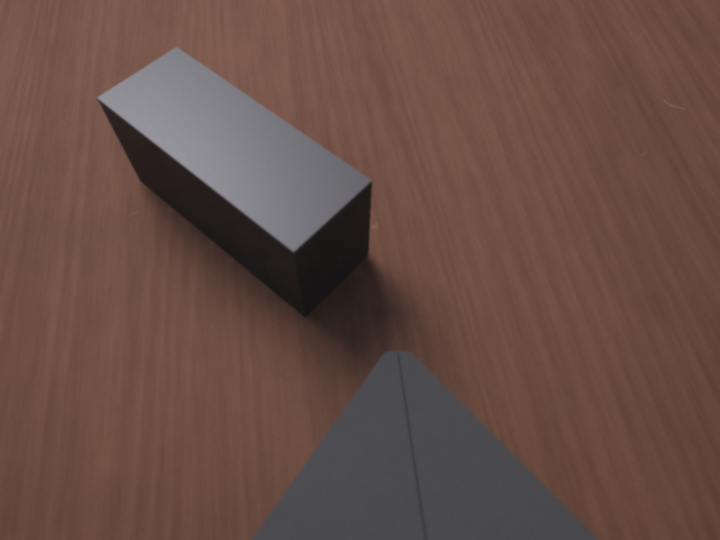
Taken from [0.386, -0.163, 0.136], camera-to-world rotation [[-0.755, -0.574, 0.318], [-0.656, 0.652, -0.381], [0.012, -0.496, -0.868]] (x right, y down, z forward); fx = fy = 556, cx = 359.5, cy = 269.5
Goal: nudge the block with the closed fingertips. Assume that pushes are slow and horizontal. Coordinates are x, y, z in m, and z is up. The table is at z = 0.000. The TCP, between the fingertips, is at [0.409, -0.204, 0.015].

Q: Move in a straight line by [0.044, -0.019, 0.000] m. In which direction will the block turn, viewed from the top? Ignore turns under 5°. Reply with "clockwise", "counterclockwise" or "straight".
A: counterclockwise

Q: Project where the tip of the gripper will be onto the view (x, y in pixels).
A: [313, 207]
